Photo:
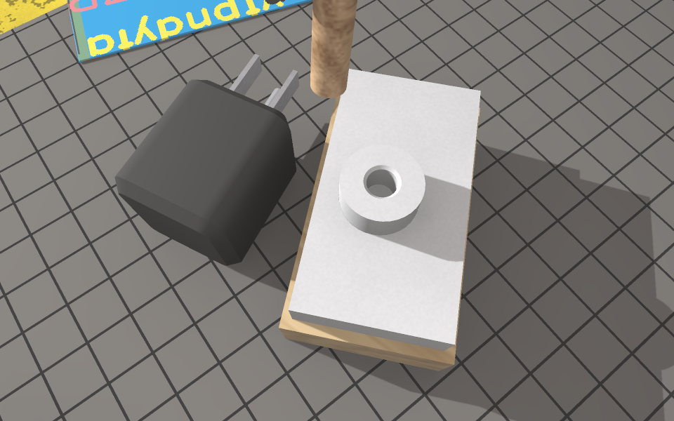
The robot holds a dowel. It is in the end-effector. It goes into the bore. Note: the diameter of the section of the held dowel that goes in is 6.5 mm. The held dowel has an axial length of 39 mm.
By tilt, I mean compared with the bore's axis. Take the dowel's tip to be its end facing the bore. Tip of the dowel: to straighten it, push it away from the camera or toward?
Away
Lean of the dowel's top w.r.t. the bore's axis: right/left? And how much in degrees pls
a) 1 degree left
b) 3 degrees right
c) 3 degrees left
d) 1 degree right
b
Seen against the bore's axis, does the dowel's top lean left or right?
Right
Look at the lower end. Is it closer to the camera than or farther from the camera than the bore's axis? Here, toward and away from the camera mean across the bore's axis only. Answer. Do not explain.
Farther
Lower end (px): (328, 84)
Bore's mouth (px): (382, 181)
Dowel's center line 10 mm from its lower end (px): (332, 37)
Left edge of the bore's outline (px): (366, 180)
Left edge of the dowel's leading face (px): (310, 82)
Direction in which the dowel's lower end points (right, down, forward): [-0.07, 0.51, 0.86]
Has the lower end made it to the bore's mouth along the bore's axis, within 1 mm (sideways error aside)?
No
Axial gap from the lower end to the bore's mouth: 2.75 cm
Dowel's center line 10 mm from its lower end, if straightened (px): (328, 43)
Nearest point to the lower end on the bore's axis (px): (397, 109)
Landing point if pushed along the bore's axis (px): (329, 161)
